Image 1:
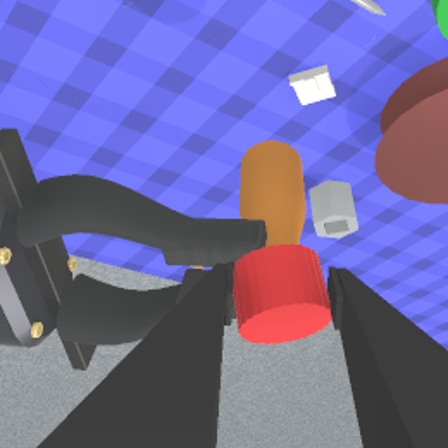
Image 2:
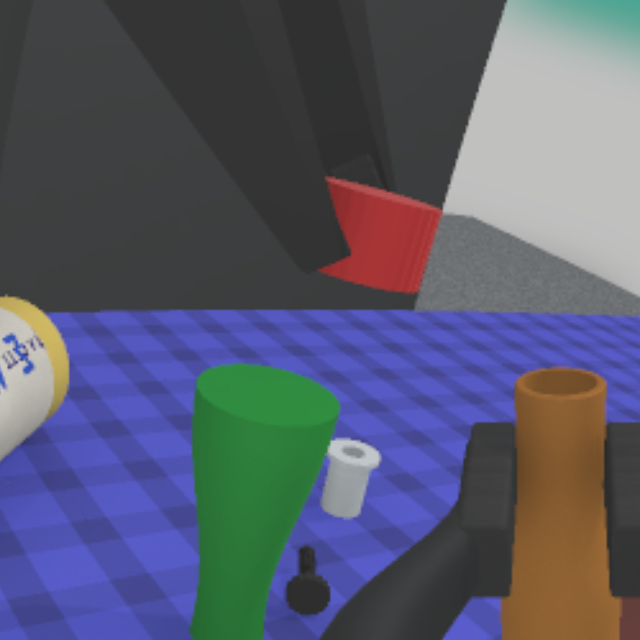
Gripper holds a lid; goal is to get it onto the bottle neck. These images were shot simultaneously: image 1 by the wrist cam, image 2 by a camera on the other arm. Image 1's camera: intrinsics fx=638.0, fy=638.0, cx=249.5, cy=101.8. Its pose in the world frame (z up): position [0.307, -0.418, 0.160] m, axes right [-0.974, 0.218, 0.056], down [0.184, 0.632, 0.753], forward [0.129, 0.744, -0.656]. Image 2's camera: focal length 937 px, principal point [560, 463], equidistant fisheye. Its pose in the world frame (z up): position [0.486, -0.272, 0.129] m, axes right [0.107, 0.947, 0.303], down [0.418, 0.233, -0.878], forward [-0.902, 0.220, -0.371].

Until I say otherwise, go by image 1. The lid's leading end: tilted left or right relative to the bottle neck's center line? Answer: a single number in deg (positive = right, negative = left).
-9.1

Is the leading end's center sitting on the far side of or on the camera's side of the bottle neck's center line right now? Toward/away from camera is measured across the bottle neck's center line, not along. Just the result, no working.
Camera's side

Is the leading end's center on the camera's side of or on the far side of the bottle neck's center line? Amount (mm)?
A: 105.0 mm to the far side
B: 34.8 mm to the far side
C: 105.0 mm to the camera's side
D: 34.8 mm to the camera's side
D

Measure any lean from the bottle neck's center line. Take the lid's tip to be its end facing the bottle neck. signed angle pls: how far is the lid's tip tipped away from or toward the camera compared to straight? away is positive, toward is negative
-17.6°

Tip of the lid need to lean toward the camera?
No
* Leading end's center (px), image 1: [274, 266]
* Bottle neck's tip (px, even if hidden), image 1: [274, 303]
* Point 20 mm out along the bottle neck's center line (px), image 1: [276, 362]
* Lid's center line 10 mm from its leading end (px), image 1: [282, 306]
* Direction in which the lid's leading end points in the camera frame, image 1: [-0.16, -0.74, 0.65]
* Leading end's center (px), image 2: [358, 273]
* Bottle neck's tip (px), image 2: [560, 381]
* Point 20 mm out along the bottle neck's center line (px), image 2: [560, 268]
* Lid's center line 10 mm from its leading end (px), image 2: [374, 217]
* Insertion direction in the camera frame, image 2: [0.00, 0.91, 0.42]
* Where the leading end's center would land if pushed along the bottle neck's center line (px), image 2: [365, 377]
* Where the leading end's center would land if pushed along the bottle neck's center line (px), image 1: [273, 213]

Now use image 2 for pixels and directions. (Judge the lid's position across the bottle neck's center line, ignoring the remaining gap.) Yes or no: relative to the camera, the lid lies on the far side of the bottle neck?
Yes

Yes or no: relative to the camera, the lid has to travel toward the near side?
Yes
